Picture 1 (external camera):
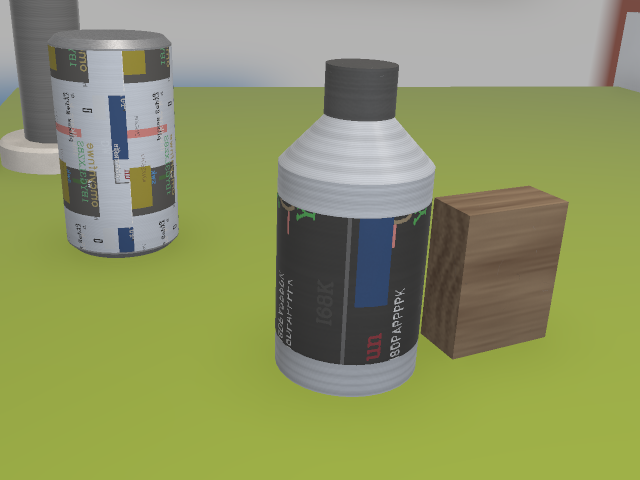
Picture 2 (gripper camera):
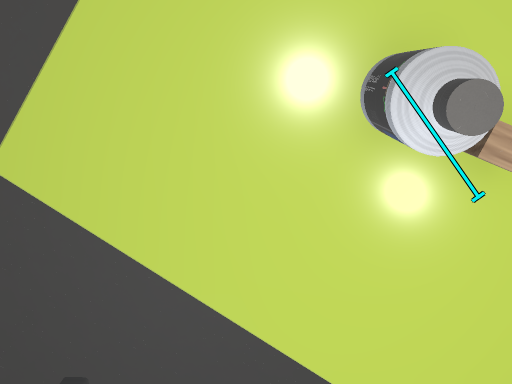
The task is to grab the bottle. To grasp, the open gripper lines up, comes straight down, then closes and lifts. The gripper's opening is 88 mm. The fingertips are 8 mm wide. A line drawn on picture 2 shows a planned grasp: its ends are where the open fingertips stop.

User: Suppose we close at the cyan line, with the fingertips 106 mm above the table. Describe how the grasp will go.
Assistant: It slips out of the fingers as they lift.
